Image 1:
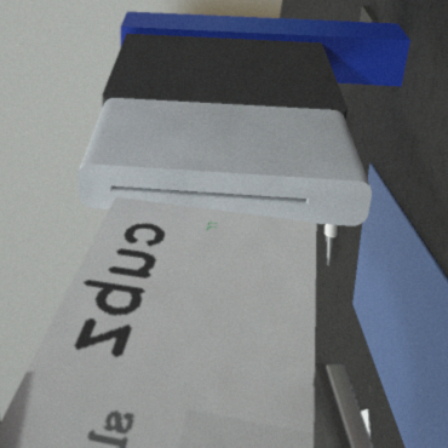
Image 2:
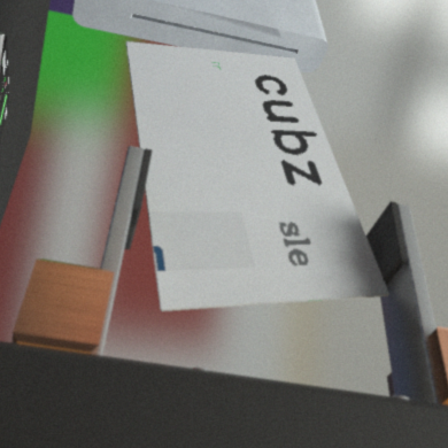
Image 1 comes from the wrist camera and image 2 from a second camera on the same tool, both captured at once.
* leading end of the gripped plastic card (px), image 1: [212, 210]
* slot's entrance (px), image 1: [208, 194]
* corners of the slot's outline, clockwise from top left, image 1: [115, 186], [303, 199], [302, 203], [115, 190]
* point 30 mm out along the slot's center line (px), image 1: [205, 266]
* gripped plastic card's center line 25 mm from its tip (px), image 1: [196, 272]
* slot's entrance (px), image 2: [218, 34]
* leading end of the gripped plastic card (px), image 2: [214, 51]
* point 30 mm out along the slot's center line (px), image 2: [222, 98]
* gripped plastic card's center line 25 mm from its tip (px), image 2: [230, 107]
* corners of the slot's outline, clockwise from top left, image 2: [136, 15], [294, 49], [293, 52], [135, 18]
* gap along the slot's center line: 8 mm
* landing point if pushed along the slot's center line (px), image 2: [213, 35]
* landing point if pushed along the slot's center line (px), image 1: [213, 193]

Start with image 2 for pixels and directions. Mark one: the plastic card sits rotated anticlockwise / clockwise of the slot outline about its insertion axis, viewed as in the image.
anticlockwise

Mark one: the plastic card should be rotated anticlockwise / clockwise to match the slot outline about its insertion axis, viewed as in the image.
clockwise

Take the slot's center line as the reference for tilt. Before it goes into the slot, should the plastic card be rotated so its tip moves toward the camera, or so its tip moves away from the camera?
It should be rotated so its tip moves away from the camera.

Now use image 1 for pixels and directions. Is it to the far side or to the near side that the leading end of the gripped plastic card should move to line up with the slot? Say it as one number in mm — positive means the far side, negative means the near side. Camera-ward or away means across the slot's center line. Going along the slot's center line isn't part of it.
+1
